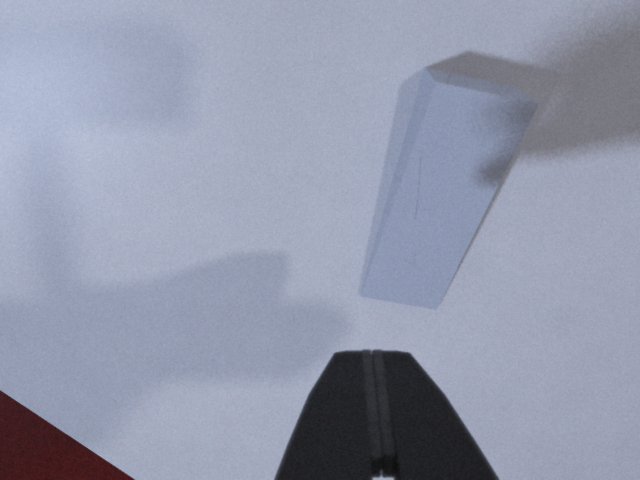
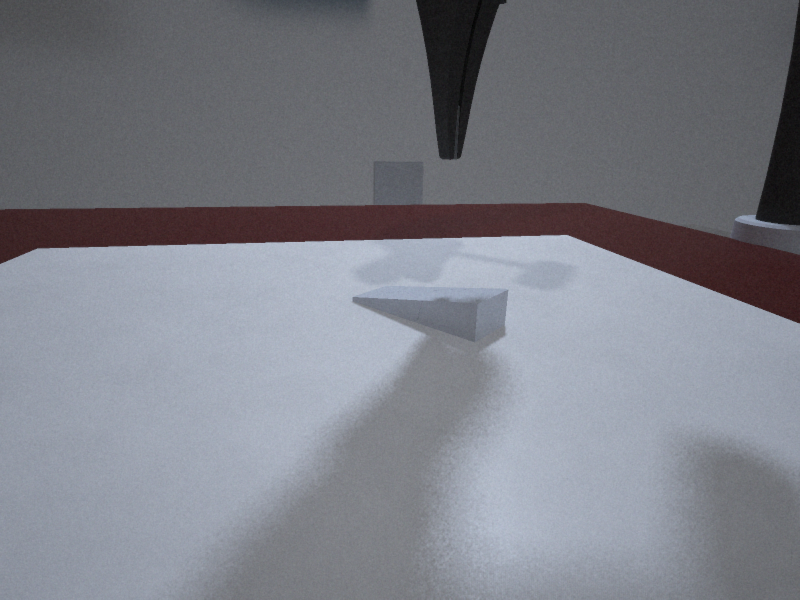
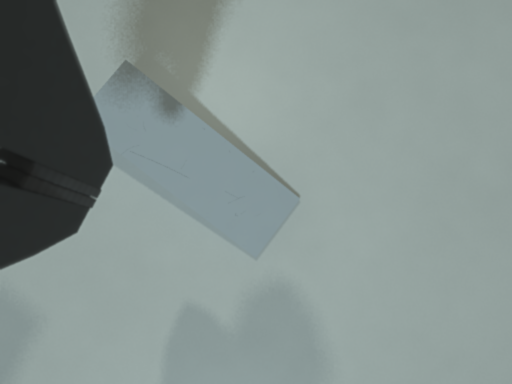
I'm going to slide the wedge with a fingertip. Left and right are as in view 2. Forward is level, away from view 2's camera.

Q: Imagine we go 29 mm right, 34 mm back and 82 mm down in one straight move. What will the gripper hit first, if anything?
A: The wedge
